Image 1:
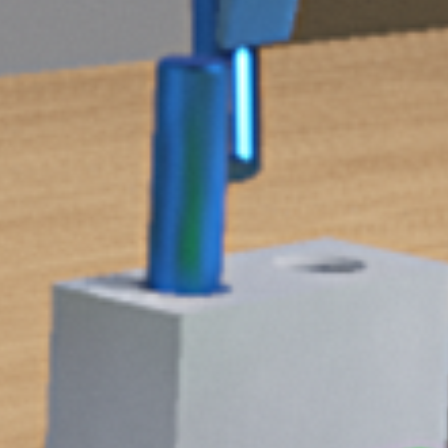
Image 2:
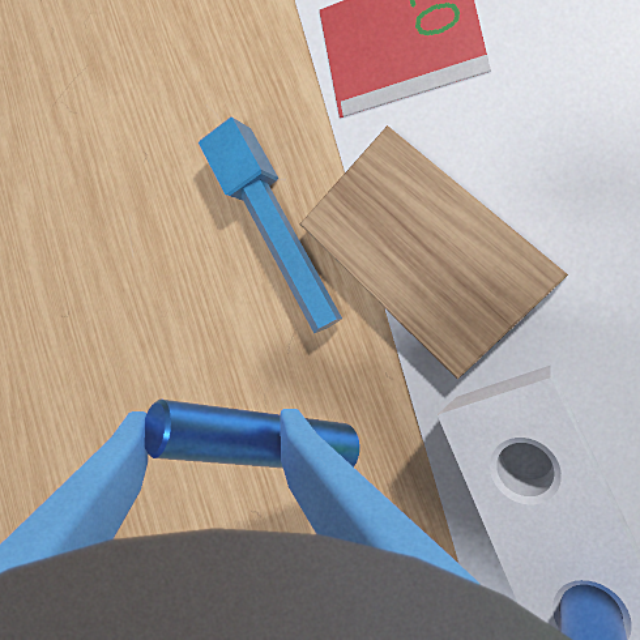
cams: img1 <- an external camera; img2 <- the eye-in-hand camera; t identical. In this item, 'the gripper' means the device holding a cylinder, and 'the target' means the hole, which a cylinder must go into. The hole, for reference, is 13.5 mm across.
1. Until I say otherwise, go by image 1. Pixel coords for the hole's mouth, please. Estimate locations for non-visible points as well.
[319, 263]

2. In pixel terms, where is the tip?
[227, 172]

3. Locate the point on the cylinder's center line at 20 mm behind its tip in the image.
[226, 75]

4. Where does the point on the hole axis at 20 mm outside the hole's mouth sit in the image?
[326, 151]

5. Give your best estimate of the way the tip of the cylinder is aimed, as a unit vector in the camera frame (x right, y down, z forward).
[-0.02, 0.93, -0.37]

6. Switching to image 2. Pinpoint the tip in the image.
[345, 447]

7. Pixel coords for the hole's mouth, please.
[524, 470]

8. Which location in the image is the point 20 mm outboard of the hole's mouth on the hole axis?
[521, 490]

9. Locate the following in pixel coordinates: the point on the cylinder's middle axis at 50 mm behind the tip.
[186, 431]

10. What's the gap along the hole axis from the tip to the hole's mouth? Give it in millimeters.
8.3 mm

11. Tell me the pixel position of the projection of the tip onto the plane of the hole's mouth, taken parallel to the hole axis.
[353, 442]

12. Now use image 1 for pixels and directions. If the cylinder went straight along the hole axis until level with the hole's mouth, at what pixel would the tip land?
[225, 216]

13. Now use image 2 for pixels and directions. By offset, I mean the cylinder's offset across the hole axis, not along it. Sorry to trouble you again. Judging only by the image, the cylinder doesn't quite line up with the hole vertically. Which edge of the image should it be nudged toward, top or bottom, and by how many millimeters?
Bottom, 3.0 mm

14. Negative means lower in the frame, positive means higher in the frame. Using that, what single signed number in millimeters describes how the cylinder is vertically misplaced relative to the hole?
+3.0 mm

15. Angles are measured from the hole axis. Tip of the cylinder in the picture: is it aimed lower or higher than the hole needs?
lower

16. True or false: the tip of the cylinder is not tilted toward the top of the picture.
True

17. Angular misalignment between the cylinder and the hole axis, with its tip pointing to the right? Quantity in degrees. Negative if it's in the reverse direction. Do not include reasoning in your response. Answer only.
31
